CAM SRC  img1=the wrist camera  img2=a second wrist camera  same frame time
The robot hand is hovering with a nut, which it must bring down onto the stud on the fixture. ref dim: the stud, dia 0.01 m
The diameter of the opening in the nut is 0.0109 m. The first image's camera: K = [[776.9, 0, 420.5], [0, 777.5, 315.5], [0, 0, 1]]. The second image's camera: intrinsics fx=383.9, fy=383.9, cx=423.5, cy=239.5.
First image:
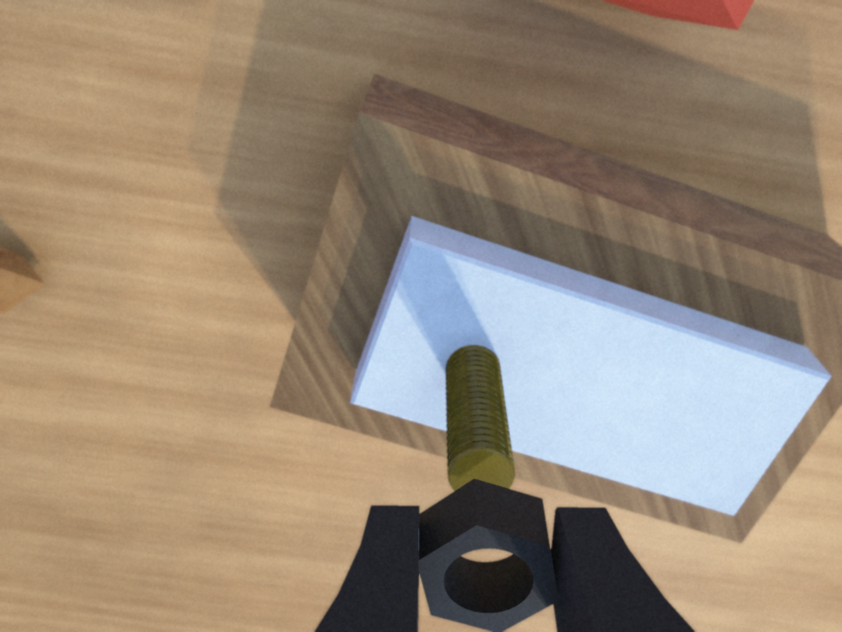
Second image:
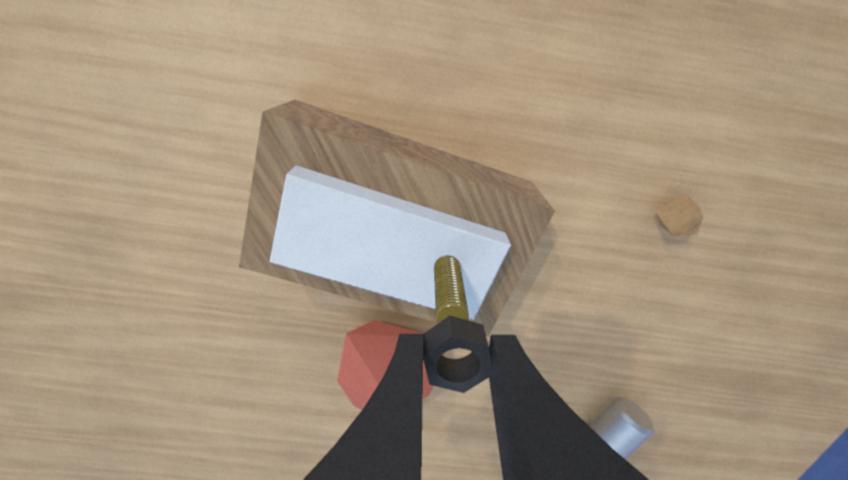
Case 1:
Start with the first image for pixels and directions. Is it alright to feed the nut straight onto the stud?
Yes. It's lined up and straight, so push it straight on.
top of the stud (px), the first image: x=481, y=476
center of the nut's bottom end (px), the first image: x=485, y=531
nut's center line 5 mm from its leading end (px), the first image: x=487, y=560
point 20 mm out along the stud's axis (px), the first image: x=489, y=584
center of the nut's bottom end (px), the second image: x=455, y=342
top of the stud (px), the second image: x=452, y=318
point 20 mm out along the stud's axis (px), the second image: x=458, y=370
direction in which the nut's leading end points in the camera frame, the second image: [-0.01, -0.43, 0.90]
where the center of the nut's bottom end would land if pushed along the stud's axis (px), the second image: x=452, y=317
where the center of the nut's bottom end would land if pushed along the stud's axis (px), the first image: x=481, y=478
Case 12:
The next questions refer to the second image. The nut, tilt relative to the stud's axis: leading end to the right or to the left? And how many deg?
left, 1 degree
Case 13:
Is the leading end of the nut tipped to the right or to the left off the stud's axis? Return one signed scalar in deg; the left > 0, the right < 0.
1
